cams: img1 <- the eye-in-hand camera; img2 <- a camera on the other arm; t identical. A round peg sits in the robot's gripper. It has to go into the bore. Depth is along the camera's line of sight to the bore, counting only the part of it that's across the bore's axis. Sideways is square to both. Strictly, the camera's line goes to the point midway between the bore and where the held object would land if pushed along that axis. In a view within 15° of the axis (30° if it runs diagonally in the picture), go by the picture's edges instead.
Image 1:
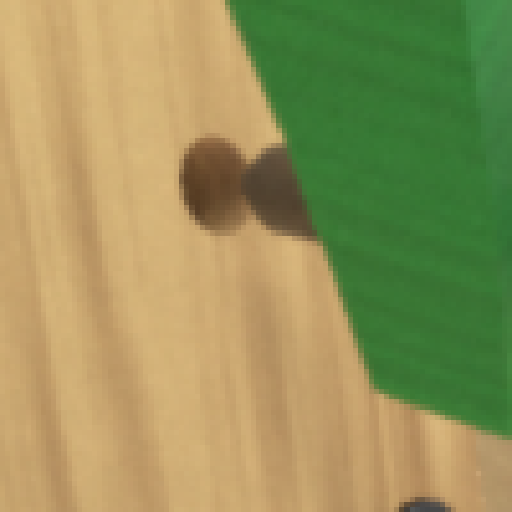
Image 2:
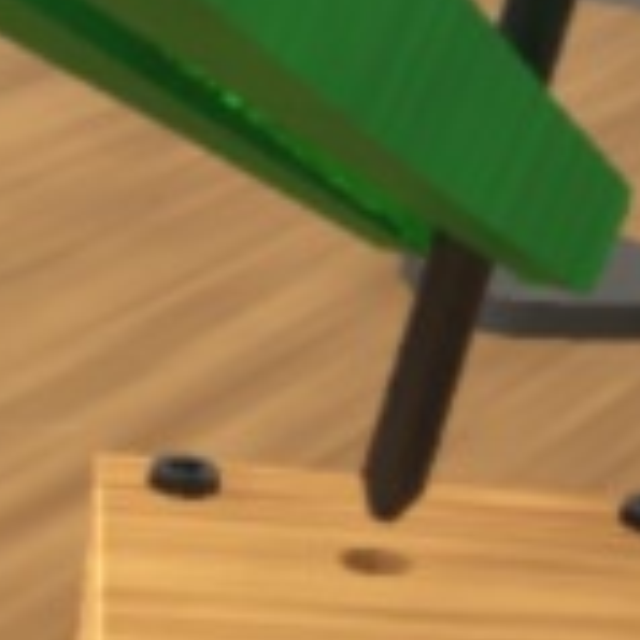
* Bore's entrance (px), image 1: [217, 186]
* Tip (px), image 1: [254, 184]
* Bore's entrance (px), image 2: [375, 562]
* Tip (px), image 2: [382, 516]
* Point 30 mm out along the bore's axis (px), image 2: [430, 83]
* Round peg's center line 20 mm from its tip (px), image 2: [473, 218]
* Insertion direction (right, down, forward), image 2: [-0.12, 0.93, 0.34]
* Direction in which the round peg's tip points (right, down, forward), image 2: [-0.28, 0.87, 0.40]
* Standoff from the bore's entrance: 3 mm
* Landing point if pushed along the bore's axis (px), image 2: [377, 561]
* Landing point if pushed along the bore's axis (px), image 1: [219, 188]

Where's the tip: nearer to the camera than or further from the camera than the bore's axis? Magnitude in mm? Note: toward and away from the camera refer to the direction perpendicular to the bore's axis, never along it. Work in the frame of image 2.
0 mm

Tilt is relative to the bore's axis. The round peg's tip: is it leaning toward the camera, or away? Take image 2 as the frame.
away

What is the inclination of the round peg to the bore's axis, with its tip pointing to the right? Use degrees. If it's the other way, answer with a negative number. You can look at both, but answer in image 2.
-10

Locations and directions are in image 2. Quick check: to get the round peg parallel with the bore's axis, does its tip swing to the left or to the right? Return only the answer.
Right
